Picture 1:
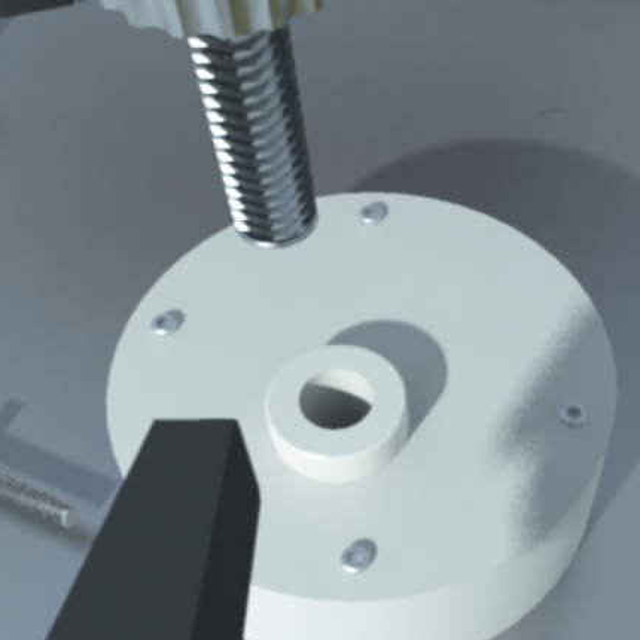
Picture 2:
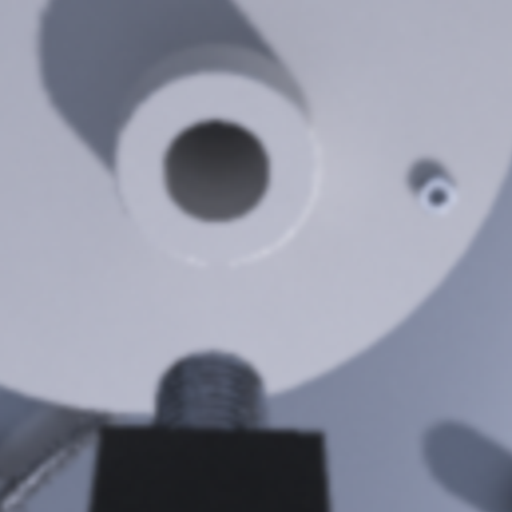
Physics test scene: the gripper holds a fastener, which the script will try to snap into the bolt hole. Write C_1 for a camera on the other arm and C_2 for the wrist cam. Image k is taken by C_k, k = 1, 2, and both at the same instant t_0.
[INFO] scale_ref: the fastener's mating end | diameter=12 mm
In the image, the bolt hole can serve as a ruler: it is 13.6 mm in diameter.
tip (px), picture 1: (276, 220)
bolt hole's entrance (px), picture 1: (336, 398)
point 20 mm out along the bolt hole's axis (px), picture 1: (323, 324)
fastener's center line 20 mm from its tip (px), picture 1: (250, 93)
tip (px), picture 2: (211, 396)
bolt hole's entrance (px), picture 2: (216, 172)
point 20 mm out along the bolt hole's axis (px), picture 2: (214, 251)
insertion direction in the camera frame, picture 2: [0.01, -0.68, 0.73]
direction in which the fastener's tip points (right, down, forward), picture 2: [0.01, -0.68, 0.73]
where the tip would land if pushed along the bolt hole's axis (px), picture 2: (216, 204)
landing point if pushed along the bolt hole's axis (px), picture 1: (314, 405)
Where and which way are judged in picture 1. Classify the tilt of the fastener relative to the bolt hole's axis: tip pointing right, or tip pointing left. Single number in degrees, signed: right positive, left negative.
0
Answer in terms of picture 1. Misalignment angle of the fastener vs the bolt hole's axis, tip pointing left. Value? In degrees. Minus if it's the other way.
0
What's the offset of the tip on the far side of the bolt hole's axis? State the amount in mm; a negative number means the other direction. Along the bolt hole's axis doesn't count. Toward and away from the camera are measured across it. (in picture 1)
-1
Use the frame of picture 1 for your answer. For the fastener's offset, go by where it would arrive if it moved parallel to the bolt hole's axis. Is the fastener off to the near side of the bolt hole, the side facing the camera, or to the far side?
near
